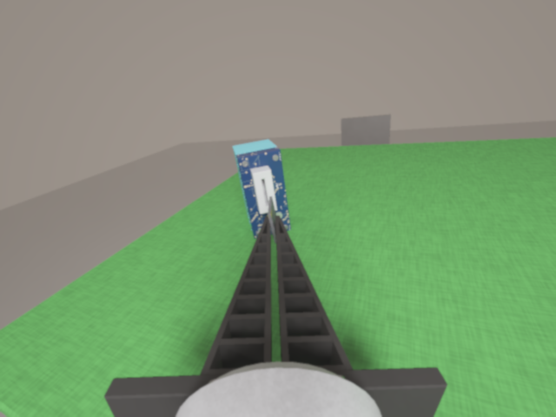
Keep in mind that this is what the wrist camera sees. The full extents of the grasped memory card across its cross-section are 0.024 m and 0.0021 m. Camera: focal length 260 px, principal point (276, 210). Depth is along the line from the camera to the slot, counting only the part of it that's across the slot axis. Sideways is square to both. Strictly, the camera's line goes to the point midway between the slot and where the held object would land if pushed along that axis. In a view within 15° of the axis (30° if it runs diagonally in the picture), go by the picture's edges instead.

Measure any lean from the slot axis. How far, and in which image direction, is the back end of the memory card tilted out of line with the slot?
12° to the left
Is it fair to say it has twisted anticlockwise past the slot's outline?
Yes
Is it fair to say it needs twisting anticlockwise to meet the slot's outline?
No
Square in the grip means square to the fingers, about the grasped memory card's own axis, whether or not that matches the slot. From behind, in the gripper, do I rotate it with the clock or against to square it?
with
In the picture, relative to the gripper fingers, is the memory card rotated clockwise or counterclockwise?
It's rotated counterclockwise.
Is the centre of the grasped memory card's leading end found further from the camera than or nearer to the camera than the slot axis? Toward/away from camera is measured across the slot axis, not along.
Further
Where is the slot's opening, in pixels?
(265, 192)
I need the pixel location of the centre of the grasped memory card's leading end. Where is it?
(273, 209)
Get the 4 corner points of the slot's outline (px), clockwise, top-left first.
(261, 179), (264, 178), (269, 205), (266, 206)
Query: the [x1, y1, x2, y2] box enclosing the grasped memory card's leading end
[269, 195, 278, 222]
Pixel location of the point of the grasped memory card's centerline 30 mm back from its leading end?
(272, 227)
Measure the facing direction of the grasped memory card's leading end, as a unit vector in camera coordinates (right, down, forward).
[0.01, -0.43, 0.90]
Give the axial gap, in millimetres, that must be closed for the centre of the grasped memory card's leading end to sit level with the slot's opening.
15 mm
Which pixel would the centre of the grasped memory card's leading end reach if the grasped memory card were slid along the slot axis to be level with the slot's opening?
(270, 202)
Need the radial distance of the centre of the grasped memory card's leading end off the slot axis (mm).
10 mm
